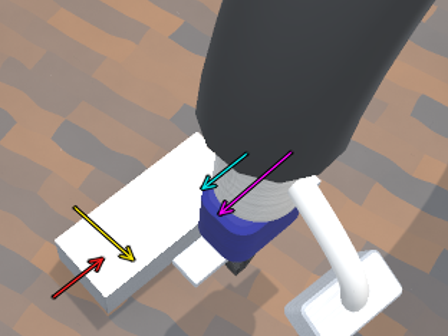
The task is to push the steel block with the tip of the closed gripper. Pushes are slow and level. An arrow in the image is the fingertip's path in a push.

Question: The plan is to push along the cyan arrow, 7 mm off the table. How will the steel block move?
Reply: It slides along with almost no turn.
